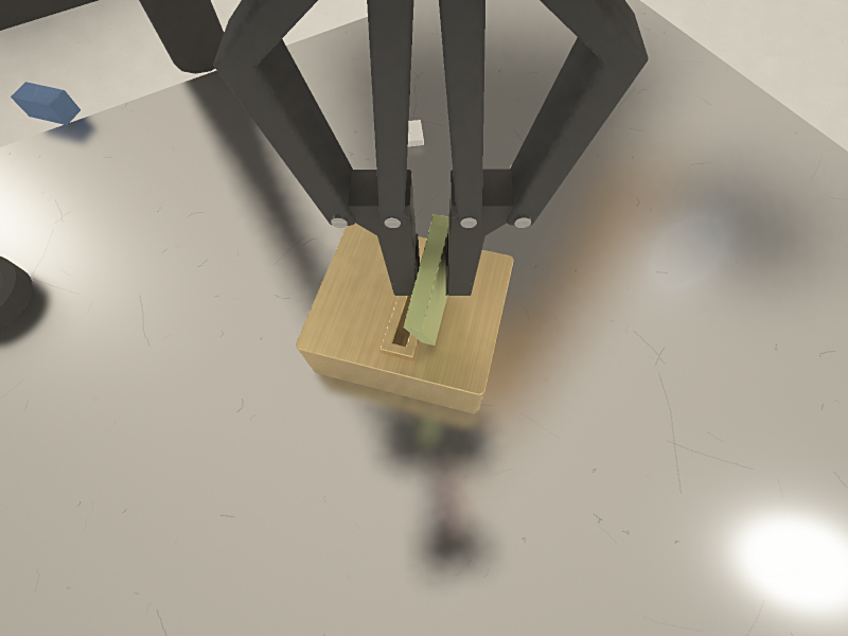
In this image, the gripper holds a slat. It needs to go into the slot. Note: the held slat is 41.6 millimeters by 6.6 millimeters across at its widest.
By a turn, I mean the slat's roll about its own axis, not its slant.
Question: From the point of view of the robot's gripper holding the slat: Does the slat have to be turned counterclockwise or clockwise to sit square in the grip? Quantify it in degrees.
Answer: 14° counterclockwise

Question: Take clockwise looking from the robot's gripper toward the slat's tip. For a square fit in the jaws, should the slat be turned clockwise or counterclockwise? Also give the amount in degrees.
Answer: 14° counterclockwise
